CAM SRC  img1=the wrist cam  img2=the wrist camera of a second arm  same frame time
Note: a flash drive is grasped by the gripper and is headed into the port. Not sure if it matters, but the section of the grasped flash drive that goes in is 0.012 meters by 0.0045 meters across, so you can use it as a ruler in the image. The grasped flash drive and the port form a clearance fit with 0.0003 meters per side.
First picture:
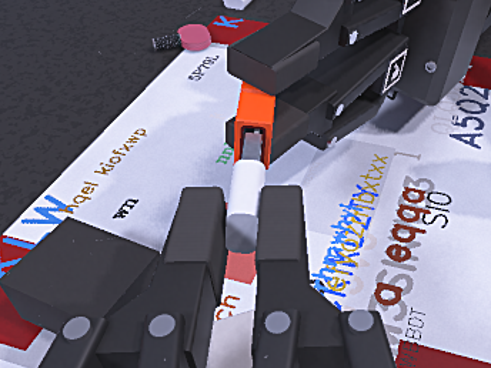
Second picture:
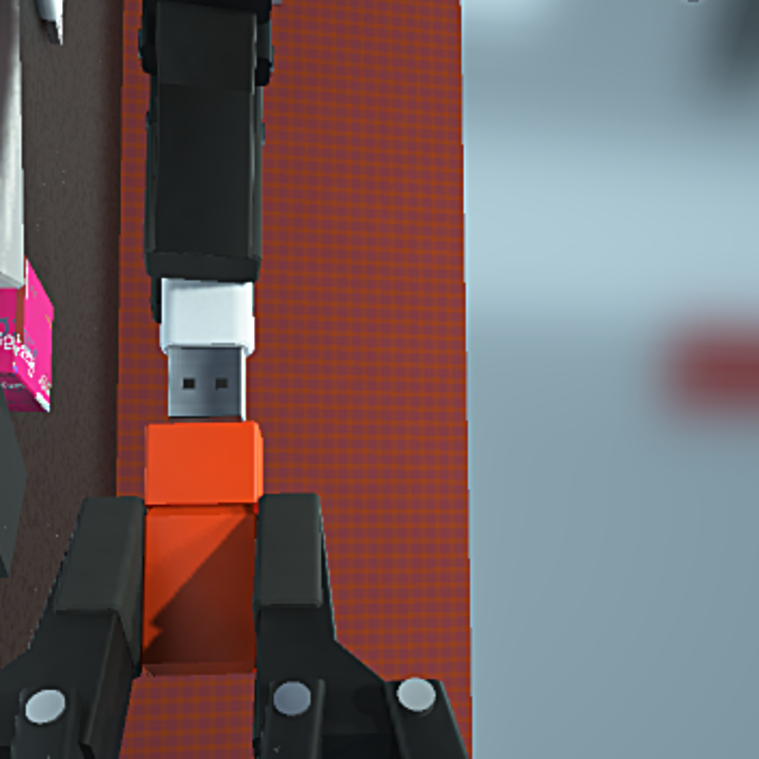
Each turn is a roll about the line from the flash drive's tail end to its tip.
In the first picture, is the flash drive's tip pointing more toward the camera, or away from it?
Away

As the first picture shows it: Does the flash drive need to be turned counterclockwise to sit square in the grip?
Yes

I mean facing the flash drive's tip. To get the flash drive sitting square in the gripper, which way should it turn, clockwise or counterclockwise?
Clockwise

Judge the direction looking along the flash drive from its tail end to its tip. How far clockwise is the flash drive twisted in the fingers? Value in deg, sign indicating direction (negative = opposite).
8
